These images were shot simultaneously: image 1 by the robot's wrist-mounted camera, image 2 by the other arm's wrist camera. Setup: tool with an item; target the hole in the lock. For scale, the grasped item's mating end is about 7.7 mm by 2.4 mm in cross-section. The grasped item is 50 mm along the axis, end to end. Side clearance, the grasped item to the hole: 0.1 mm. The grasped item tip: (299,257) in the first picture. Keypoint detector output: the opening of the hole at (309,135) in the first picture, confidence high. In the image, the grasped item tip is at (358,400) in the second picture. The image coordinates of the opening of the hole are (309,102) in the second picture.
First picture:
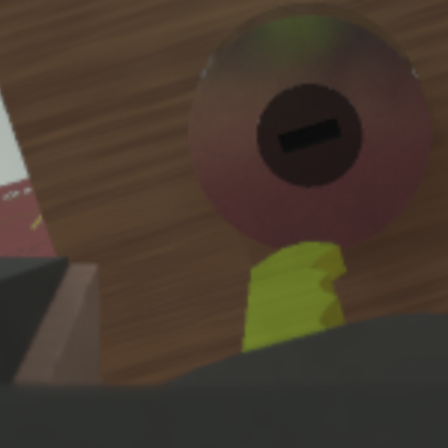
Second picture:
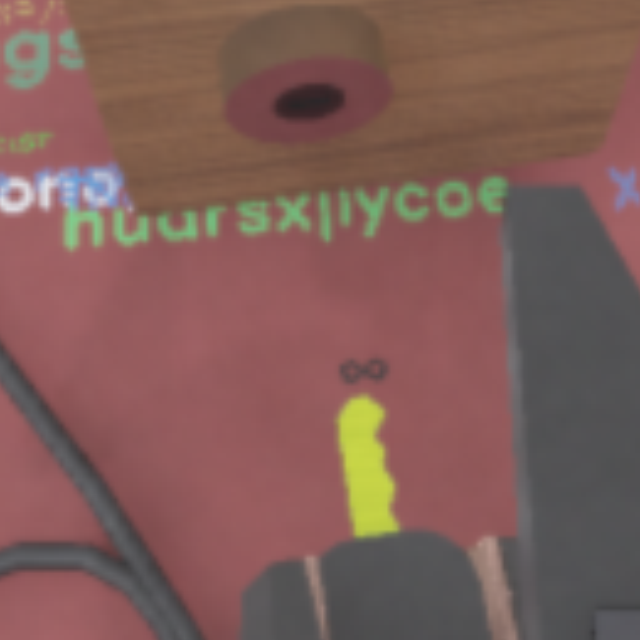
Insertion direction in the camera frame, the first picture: [0.00, -0.13, 0.99]
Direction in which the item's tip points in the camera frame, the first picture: [0.00, -0.13, 0.99]
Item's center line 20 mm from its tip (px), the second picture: (378,523)
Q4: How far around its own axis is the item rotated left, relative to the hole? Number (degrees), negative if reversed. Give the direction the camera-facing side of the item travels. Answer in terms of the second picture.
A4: -1.2
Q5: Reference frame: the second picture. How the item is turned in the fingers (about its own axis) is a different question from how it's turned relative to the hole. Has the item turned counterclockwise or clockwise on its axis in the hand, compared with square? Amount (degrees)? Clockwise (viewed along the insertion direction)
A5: 16.2° counterclockwise
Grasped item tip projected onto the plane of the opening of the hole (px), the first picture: (299,107)
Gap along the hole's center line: 58.2 mm
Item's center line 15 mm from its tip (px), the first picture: (298,324)
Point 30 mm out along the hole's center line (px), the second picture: (333,251)
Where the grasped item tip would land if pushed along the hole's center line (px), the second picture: (307,92)
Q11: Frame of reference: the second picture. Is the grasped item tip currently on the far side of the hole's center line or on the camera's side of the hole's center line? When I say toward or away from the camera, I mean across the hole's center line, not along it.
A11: Camera's side
